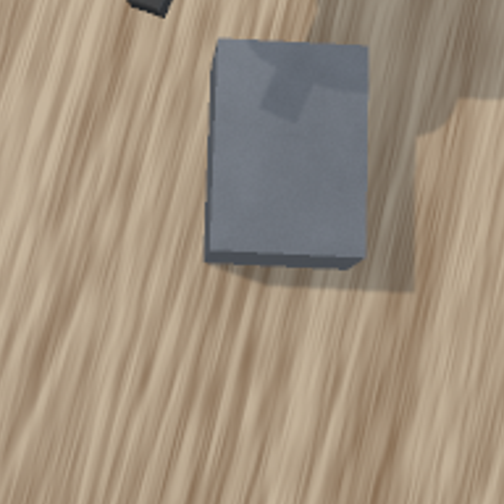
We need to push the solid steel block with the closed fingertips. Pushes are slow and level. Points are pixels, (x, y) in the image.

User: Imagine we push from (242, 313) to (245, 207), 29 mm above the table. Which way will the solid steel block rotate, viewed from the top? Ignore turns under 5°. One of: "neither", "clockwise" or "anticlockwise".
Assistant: clockwise

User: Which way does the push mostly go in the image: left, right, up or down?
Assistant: up
